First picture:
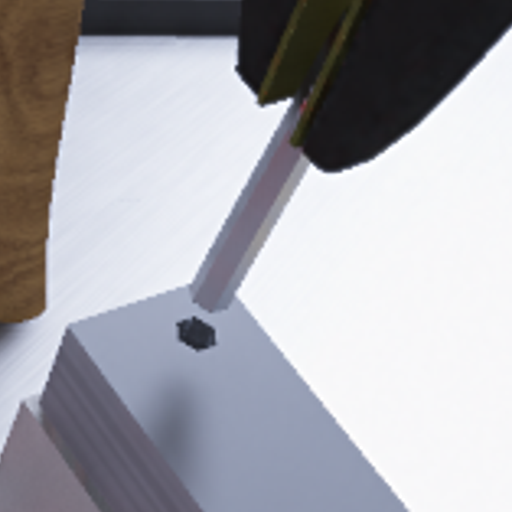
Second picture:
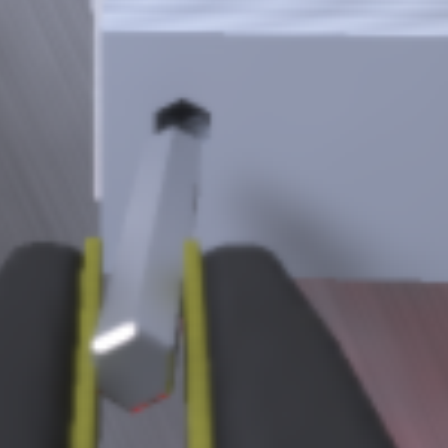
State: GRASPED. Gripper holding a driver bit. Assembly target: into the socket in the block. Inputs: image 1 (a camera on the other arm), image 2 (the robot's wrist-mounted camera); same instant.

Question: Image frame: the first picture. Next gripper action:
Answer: Tilt the driver bit's back end 3° to the left and 11° toward the viewer, pivoting on its tip. Shift the driver bit 1 mm to the right and 1 mm toward the viewer. Then slide it straight in.
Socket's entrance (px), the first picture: x=196, y=333
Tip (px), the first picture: x=207, y=299
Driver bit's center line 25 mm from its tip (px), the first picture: x=282, y=166
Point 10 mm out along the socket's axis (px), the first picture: x=217, y=289
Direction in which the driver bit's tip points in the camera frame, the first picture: [-0.47, 0.73, 0.50]
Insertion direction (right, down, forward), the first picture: [-0.39, 0.65, 0.65]
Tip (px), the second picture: x=173, y=156
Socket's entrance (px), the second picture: x=182, y=127
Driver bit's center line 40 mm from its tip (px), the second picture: x=143, y=314
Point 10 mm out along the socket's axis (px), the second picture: x=183, y=173
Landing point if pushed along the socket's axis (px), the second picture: x=173, y=126
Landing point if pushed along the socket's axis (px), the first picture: x=193, y=329
